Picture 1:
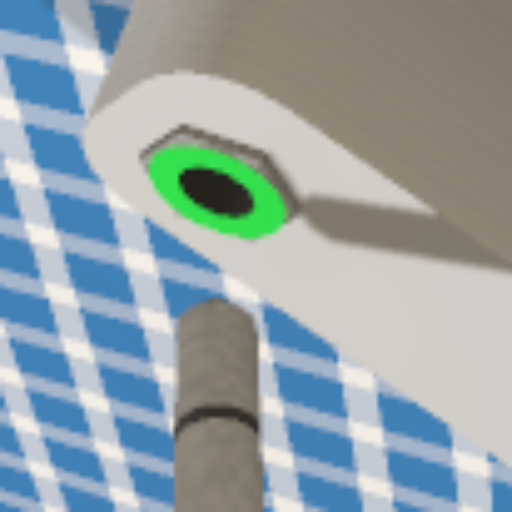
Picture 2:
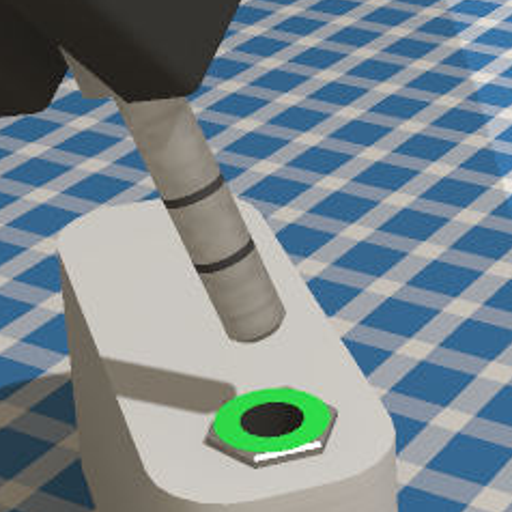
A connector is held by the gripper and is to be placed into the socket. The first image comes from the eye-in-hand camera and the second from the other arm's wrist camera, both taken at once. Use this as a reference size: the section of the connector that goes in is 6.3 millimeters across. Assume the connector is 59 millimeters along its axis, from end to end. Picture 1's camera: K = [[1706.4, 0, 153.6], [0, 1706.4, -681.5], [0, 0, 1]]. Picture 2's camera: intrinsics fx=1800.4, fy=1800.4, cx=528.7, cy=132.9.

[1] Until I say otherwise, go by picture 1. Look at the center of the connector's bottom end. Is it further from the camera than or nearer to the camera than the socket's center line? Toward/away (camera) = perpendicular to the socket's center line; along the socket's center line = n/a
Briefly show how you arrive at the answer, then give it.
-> Picture 1: leading end at (216, 318), socket at (216, 192)
Picture 2: leading end at (260, 331), socket at (271, 419)
Let g be the gap along the axis, d the offset away from picture 1's camera, and s the offset to the right in picture 1
s ≈ 3.0 mm
In picture 1 it looks 8.3 mm out along the axis: 0.88 g + 0.47 d = 8.3
In picture 2 it looks -0.6 mm across the axis (right is positive): 0.8 d - 0.6 s = -0.6
Solving: g = 8.6 mm, d = 1.5 mm
Final answer: further

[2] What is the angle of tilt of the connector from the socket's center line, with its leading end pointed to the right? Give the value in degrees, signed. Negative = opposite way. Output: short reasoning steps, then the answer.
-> Leading end at (216, 318)
10 mm back along its center line: (218, 446)
If it were straight, that would be at (175, 451)
The difference has a component of 39.3 px to the right
At about 14.05 px/mm, that's 39.3 / 14.05 = 2.8 mm
Its rear end leans asin(2.8 / 10) = 16° that way, so its leading end points to the left
Final answer: -16

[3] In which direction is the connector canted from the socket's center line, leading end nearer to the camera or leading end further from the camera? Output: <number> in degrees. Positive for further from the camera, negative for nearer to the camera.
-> 13
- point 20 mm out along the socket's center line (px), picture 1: (134, 446)
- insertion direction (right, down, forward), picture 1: [0.33, -0.53, 0.78]
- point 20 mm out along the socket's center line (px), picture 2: (261, 246)
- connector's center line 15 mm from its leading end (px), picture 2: (200, 205)
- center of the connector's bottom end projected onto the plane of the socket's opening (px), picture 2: (265, 403)
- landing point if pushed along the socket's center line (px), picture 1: (247, 215)
